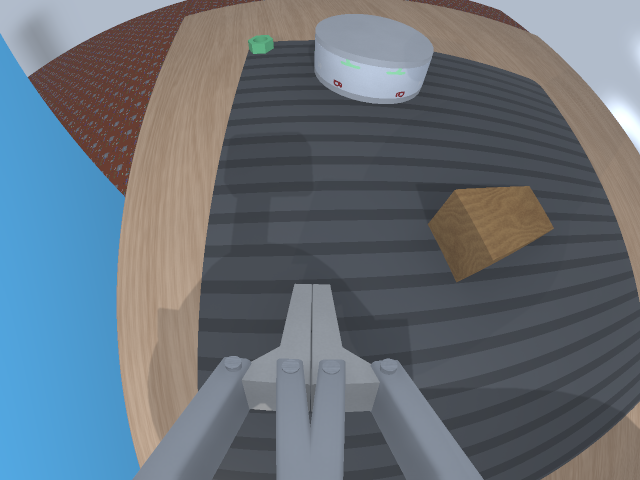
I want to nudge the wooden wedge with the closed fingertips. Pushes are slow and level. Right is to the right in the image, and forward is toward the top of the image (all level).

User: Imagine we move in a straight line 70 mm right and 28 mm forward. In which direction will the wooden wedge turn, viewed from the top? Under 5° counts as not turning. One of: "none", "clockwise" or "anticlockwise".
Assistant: none

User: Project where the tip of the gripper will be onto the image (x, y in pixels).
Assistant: [457, 237]

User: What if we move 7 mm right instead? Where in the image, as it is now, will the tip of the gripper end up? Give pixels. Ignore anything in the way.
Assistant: [329, 298]
